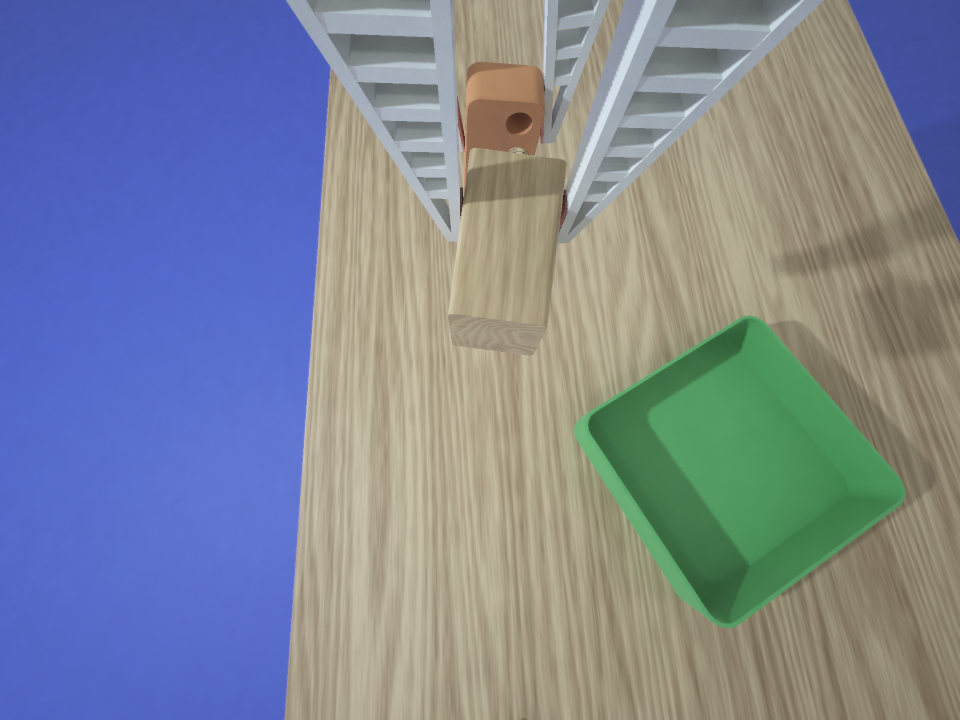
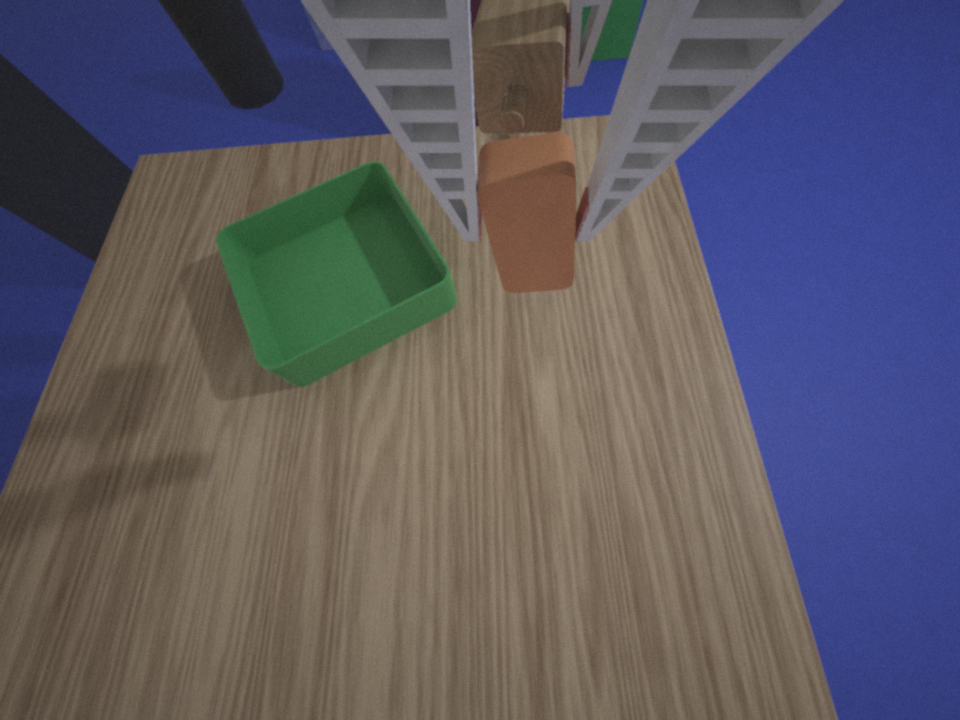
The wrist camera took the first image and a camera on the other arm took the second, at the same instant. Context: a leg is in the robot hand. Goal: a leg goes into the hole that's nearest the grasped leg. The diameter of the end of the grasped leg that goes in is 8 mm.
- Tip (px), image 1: [518, 155]
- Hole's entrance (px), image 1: [519, 124]
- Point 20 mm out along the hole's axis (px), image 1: [520, 170]
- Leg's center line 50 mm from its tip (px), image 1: [501, 286]
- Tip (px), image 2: [511, 123]
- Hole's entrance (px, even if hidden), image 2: [509, 164]
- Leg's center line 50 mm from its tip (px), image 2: [529, 21]
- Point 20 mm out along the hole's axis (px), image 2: [509, 118]
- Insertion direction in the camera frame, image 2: [-0.02, 0.93, -0.37]
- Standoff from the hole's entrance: 15.5 mm
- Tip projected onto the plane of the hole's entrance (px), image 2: [511, 160]
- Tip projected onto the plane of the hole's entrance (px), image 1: [516, 120]

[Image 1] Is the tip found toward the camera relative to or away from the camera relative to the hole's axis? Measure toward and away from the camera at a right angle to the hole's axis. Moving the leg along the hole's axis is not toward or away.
Toward

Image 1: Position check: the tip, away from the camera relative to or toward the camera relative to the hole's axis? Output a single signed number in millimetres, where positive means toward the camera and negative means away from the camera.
1.7

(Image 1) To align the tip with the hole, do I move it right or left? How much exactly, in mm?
Right, 0.7 mm

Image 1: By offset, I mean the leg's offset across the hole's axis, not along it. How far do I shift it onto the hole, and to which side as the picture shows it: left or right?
0.7 mm to the right

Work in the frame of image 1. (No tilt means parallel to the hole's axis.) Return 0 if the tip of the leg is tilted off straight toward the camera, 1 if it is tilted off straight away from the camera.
1

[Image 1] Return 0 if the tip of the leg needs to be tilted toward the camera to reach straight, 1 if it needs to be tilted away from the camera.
0

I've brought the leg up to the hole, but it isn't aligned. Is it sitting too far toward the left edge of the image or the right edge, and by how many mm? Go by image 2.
The right edge, 0.8 mm
